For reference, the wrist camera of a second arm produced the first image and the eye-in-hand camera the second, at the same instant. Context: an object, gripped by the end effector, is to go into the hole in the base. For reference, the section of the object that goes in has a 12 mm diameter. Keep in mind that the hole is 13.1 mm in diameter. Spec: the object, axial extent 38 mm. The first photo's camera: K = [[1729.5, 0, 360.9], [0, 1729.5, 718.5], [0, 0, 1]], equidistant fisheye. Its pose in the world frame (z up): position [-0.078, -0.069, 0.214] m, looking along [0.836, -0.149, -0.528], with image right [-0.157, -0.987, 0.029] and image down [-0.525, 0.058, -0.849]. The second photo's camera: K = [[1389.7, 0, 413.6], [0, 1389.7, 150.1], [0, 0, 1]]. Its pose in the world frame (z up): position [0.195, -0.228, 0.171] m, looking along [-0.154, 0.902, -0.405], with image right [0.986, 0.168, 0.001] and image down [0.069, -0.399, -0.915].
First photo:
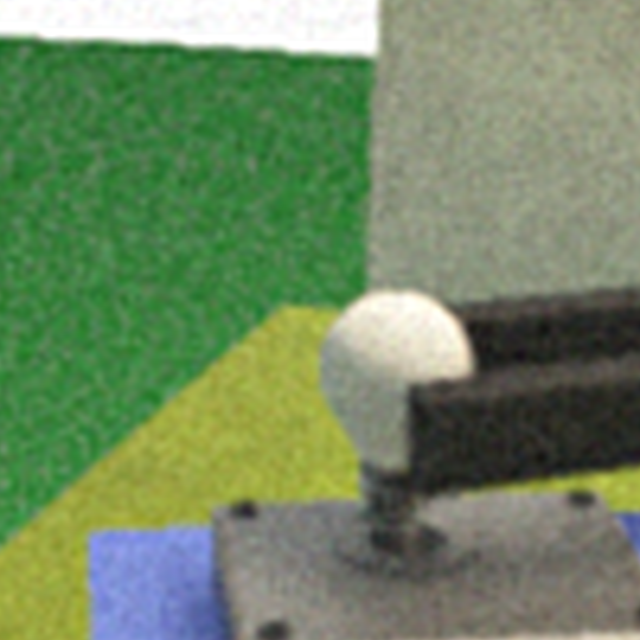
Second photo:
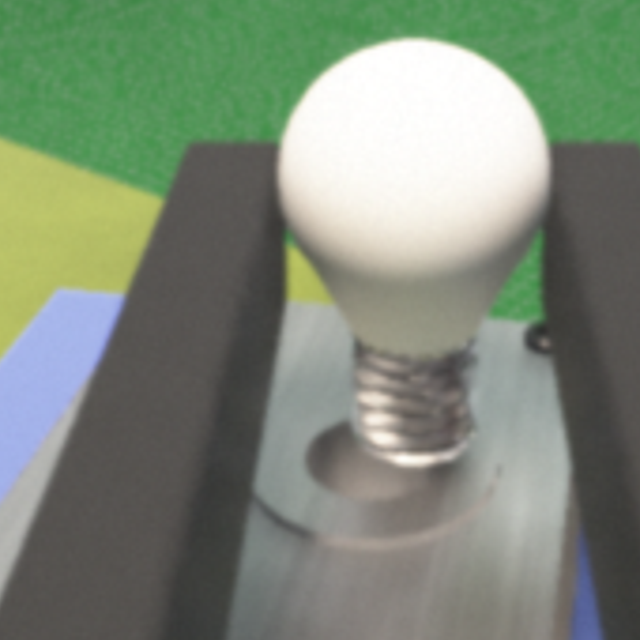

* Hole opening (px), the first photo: [407, 538]
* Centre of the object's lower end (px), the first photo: [394, 518]
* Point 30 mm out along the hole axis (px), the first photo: [415, 366]
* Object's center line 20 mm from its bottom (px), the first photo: [394, 406]
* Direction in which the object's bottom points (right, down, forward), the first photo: [0.01, 0.84, 0.54]
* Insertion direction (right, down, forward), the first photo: [-0.03, 0.85, 0.53]
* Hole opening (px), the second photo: [373, 456]
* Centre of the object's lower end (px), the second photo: [414, 432]
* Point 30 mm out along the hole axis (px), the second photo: [369, 171]
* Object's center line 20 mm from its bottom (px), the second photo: [414, 243]
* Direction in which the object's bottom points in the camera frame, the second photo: [0.00, 0.93, 0.37]
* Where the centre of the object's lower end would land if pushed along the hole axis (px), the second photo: [414, 450]
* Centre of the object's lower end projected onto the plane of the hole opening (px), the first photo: [393, 529]

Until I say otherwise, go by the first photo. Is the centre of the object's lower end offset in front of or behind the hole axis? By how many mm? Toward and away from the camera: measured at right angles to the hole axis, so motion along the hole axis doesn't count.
3.3 mm behind

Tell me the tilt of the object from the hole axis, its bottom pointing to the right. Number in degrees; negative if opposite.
2

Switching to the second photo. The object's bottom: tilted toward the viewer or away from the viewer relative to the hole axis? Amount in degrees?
2° toward
